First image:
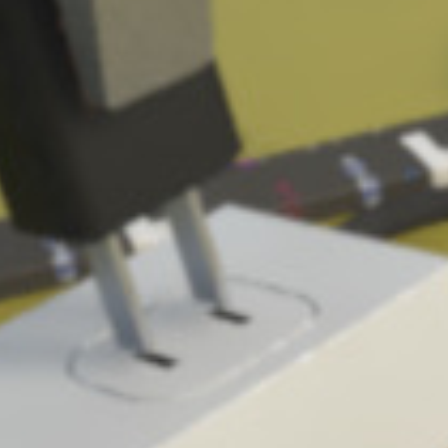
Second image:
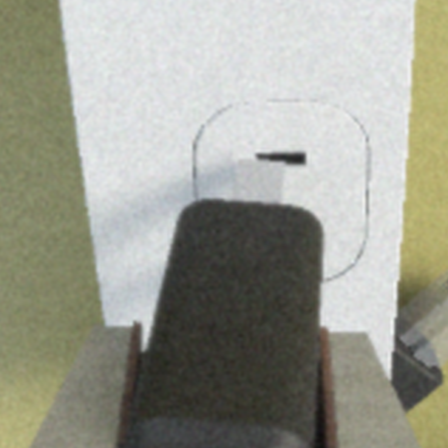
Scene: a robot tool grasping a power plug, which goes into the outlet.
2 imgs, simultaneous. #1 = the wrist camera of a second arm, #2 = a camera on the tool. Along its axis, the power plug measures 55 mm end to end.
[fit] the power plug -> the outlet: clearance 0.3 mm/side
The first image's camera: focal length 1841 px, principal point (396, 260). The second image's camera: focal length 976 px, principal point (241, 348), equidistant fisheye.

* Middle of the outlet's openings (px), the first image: (193, 337)
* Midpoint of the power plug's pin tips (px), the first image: (176, 326)
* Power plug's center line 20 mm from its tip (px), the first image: (128, 184)
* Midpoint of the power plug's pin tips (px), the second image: (260, 201)
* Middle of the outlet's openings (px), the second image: (281, 198)
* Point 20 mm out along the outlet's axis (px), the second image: (285, 282)
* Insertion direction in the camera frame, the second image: [0.01, -0.64, 0.77]
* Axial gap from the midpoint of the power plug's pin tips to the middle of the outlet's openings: 0.8 mm
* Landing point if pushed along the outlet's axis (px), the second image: (260, 198)
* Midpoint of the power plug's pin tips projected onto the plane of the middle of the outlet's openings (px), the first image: (177, 332)
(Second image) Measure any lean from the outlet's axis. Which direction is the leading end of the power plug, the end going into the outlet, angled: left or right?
right
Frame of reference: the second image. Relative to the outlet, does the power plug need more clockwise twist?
No.
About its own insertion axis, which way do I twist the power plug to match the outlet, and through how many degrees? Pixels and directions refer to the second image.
Counterclockwise, through 3.6 degrees.
